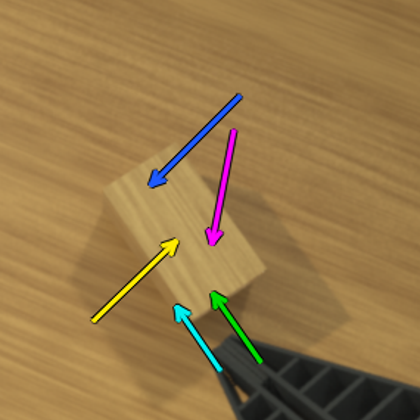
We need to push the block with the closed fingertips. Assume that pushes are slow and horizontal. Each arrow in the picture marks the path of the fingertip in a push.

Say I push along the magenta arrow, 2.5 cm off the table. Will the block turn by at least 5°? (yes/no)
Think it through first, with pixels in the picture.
The push goes from (233, 131) to (212, 243).
In the picture, it goes mostly down.
The center of mass is at (180, 237).
The push's line passes right of the center of mass.
Pushing down, right of the center of mass, turns it clockwise.
Answer: yes
